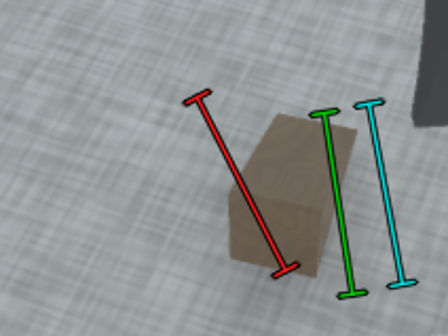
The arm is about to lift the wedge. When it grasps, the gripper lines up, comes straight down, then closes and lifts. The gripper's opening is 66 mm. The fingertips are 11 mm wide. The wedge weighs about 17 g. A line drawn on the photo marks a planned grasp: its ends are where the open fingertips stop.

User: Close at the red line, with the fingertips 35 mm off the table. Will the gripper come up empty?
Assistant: Yes
